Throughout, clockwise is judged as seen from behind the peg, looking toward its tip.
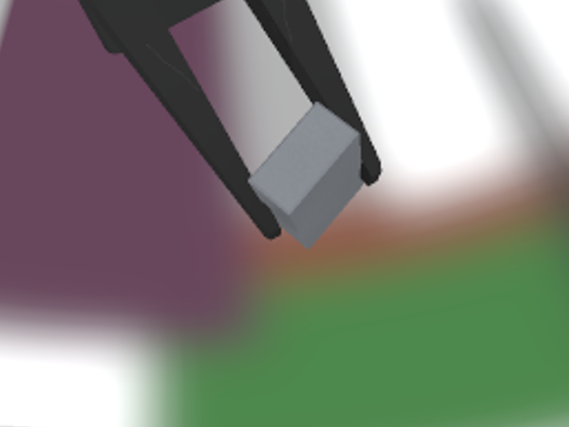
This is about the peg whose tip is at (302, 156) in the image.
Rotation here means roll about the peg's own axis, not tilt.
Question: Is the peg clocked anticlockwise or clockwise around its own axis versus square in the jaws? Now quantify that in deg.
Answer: clockwise, 19°
